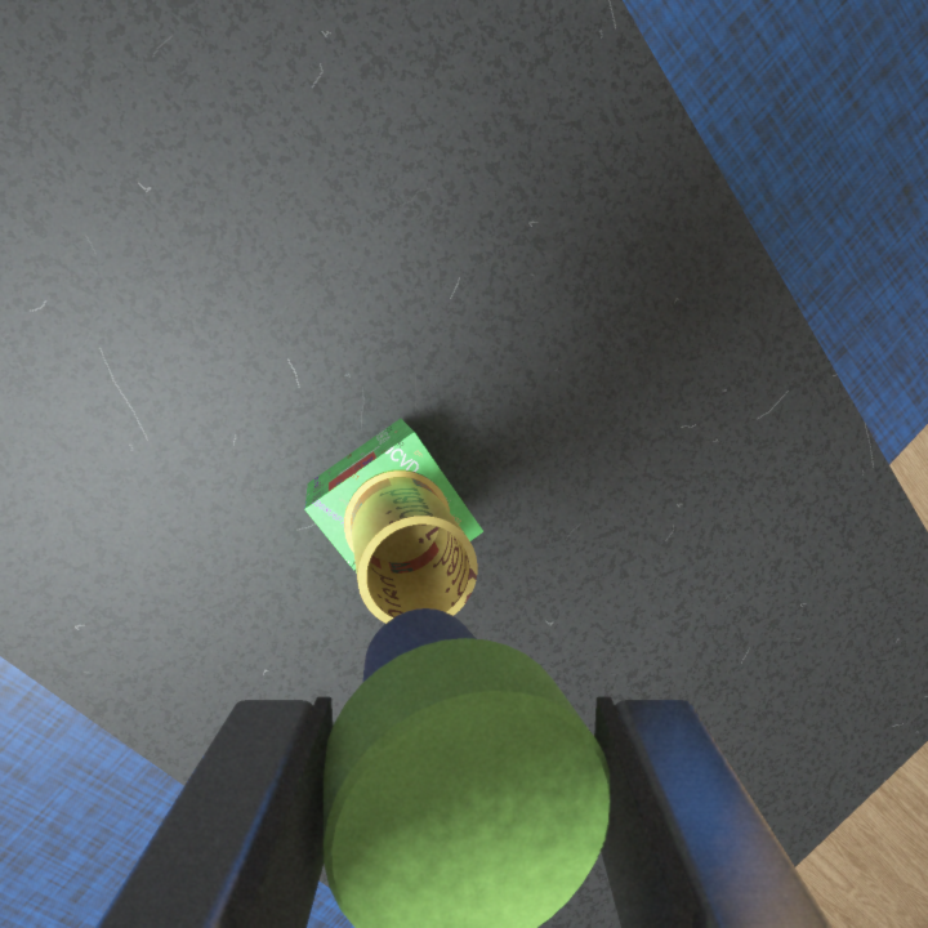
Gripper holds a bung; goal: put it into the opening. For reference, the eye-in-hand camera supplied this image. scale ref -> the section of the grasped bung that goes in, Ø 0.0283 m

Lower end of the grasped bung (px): (421, 661)
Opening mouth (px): (419, 573)
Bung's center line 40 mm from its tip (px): (467, 800)
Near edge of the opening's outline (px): (403, 527)
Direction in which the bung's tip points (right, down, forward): [-0.23, -0.17, 0.96]
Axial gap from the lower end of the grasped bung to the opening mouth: 40.7 mm
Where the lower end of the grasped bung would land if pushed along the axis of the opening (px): (397, 582)
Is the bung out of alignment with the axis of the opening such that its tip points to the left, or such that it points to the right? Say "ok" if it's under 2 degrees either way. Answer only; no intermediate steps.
ok
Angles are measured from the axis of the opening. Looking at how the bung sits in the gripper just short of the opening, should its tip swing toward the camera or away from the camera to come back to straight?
Its tip should swing 1.9° toward the camera.
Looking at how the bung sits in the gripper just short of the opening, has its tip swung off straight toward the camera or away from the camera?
Its tip has swung 1.9° away from the camera.
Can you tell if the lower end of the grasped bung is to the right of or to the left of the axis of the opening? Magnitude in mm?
Left, 6.3 mm
